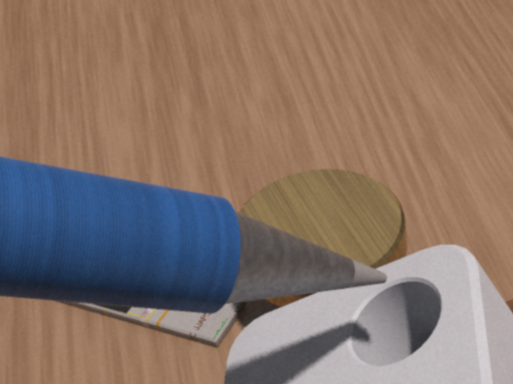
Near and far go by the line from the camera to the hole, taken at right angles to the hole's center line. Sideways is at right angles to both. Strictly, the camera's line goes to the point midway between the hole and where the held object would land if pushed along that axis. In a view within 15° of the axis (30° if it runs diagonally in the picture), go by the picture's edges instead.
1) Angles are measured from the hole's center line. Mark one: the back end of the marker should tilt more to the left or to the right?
right
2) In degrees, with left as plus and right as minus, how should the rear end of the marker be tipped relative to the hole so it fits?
-34°
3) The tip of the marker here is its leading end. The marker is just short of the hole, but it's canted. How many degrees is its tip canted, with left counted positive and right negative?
-34°
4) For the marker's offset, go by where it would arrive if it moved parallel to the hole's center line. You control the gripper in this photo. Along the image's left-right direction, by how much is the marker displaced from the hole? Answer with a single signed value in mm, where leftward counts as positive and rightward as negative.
-3.9 mm
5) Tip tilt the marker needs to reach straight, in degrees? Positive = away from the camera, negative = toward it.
-5°
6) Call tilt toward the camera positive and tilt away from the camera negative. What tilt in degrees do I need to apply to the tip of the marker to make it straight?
+5°
